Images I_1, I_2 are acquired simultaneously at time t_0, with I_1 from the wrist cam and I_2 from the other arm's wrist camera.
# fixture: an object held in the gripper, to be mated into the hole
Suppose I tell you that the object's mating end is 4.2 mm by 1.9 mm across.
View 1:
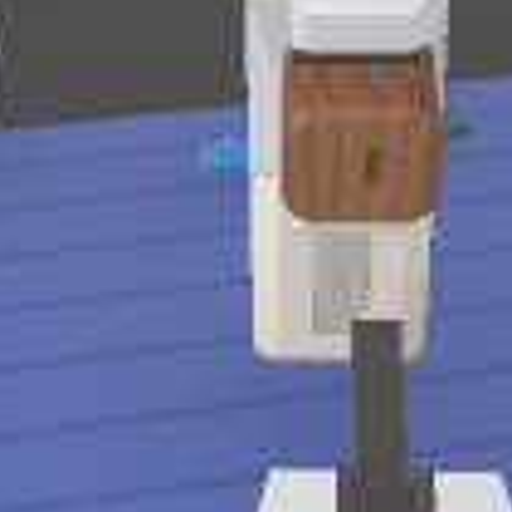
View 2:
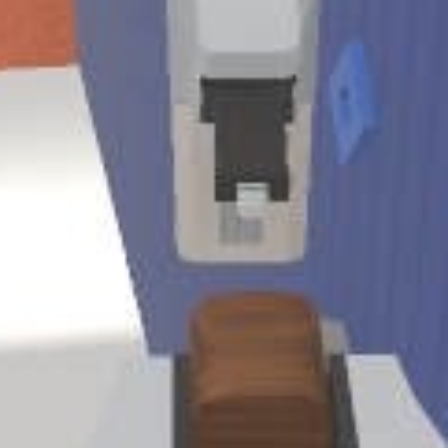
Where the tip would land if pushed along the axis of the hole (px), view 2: (262, 344)
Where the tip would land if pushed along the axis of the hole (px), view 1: (366, 182)

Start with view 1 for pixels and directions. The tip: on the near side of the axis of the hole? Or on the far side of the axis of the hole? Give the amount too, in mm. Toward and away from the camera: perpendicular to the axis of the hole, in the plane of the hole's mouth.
Far side, 2 mm

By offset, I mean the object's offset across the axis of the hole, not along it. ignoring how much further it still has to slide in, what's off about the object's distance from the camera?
it's too far

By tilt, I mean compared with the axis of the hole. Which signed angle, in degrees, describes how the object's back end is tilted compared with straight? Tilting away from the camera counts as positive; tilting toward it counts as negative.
+2°

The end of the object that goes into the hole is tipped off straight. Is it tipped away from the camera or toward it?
toward
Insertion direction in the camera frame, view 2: [0.01, 0.66, -0.75]

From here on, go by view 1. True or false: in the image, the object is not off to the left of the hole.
False

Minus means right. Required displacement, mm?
-1 mm
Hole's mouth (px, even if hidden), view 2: (247, 351)
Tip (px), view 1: (372, 327)
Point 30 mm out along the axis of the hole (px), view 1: (386, 349)
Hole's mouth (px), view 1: (376, 168)
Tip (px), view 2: (252, 212)
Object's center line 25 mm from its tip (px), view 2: (249, 104)

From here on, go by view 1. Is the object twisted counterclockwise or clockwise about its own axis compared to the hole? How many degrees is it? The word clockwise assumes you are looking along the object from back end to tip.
Can't tell exactly from this view: somewhere between 18° clockwise and 11° counterclockwise. I'd look again from closer, or from another side.

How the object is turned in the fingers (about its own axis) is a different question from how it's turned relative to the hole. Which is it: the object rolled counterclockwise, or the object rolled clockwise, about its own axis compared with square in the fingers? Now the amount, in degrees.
Can't tell exactly from this view: somewhere between 7° clockwise and 22° counterclockwise. I'd look again from closer, or from another side.
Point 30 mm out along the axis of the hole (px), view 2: (237, 192)

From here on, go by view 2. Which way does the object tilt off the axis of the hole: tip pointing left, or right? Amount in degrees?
Left, 2°

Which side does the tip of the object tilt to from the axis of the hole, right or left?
Left

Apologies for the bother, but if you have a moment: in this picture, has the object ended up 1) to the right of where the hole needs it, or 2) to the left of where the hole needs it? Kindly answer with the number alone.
1

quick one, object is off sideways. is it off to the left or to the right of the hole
to the right

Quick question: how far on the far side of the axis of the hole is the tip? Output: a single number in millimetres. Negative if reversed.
-1

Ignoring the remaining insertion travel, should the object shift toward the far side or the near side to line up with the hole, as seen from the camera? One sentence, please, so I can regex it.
It should shift toward the far side.
